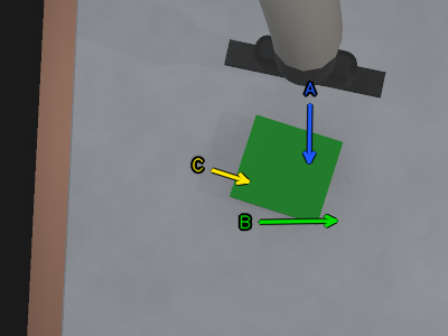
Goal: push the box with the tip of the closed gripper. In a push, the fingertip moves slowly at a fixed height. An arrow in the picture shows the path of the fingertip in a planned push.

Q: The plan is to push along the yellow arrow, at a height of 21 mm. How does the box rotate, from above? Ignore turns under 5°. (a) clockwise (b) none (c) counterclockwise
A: c
